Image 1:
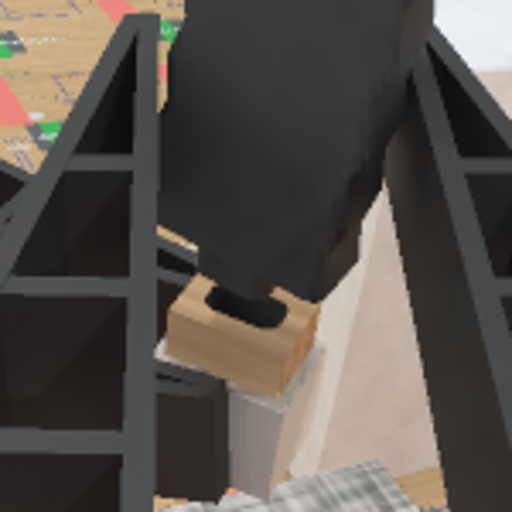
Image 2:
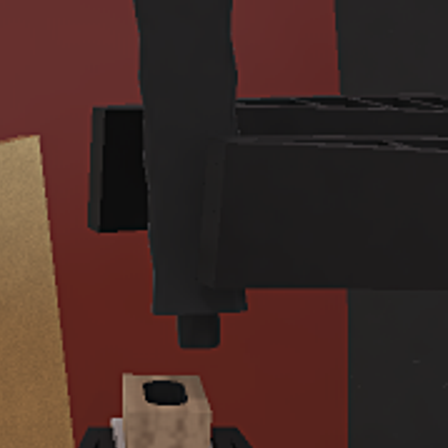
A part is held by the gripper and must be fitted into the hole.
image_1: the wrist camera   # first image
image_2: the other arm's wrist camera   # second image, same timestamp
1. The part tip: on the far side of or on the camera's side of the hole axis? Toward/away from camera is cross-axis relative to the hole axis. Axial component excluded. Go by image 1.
Camera's side
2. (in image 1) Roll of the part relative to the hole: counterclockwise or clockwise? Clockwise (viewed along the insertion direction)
Clockwise
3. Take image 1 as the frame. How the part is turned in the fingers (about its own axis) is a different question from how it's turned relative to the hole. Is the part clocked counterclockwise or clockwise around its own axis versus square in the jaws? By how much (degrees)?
31 degrees clockwise
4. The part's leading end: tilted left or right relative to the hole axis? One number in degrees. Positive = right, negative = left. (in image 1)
-6
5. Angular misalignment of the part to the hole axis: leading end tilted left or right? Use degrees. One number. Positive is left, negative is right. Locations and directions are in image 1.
6
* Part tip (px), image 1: (235, 276)
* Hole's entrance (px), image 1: (246, 305)
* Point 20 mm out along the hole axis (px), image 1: (266, 169)
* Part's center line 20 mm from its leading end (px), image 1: (275, 129)
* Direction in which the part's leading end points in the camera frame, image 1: [-0.17, 0.85, 0.50]
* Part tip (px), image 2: (198, 341)
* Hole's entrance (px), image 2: (165, 392)
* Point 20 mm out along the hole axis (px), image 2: (169, 252)
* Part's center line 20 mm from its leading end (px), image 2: (192, 195)
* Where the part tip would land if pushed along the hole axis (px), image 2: (196, 393)
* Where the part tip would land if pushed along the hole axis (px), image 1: (228, 325)
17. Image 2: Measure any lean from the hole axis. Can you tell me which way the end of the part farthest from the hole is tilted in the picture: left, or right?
Left
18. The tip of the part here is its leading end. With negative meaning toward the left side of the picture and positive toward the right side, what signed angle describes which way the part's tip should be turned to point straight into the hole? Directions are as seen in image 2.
-4°
